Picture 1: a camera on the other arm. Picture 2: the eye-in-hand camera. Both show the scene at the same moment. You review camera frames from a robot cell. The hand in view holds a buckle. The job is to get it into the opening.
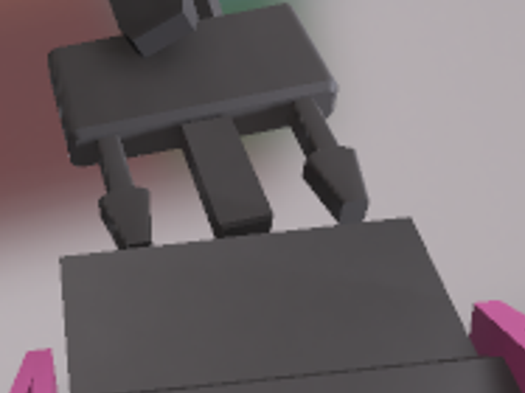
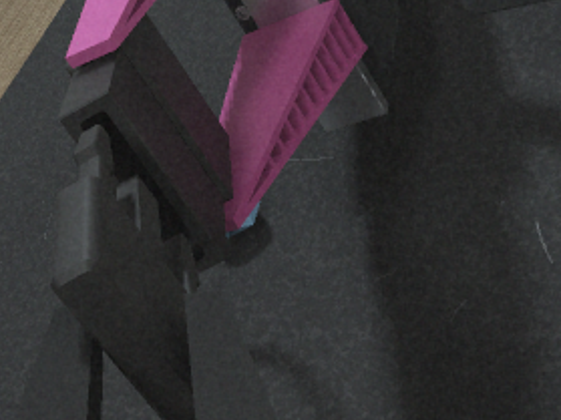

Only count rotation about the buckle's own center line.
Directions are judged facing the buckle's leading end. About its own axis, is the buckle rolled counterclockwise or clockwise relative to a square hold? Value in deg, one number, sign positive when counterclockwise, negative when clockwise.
-26
